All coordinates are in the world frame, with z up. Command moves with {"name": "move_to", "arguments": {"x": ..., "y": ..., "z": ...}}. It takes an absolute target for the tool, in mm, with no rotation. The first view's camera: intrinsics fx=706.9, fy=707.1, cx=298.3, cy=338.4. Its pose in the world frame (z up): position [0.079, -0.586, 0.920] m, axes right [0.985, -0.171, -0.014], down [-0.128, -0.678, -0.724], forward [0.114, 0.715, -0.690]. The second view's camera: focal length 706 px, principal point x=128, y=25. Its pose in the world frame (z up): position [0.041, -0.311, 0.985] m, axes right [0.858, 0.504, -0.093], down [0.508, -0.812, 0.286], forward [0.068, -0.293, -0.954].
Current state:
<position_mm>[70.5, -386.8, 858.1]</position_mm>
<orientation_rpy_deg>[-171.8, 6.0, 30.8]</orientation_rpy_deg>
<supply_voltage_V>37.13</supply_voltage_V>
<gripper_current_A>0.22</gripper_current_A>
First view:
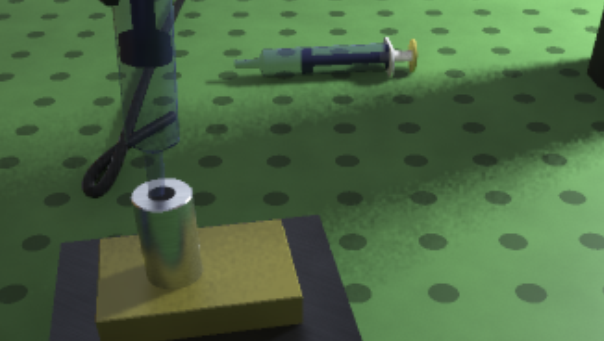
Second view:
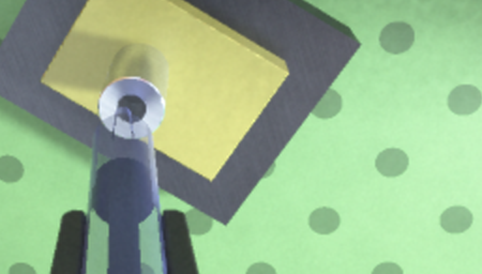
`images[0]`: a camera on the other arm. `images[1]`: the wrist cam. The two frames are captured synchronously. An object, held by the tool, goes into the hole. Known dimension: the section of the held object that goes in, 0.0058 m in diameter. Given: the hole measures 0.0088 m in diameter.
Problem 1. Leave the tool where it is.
{"name": "move_to", "arguments": {"x": 70.5, "y": -386.8, "z": 858.1}}
